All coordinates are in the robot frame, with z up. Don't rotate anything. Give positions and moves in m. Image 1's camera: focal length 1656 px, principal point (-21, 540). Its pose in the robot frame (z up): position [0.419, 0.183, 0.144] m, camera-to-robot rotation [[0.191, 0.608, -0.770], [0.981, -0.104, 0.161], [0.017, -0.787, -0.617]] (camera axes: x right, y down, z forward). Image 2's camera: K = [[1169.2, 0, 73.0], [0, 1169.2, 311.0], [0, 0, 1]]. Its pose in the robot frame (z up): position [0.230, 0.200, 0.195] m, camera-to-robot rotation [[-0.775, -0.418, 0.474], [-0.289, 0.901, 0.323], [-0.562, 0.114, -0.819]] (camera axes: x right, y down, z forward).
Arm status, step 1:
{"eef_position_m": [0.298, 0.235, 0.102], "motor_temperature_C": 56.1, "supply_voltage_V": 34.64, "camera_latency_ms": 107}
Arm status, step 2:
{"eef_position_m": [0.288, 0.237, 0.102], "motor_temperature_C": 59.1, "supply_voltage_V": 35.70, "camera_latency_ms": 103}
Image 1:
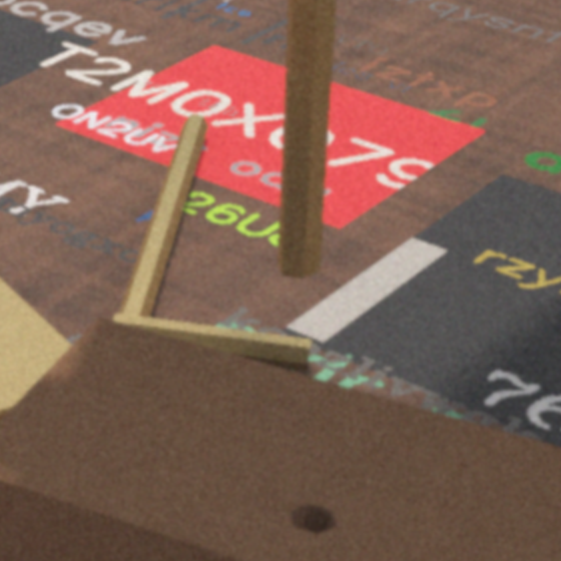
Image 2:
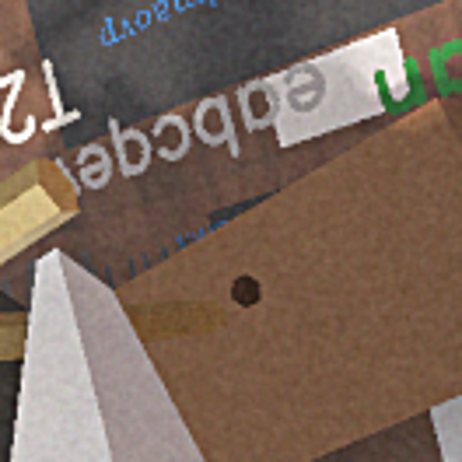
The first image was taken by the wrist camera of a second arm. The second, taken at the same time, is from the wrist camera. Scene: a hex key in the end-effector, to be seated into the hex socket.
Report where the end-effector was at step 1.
[0.298, 0.235, 0.102]
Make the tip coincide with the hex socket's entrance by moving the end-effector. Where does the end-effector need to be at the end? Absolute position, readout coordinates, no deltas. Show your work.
Now at [0.288, 0.237, 0.102]
Move by [0.007, 0.003, -0.025]
x: 0.288 + 0.007 = 0.295
y: 0.237 + 0.003 = 0.240
z: 0.102 - 0.025 = 0.077
So: [0.295, 0.240, 0.077]
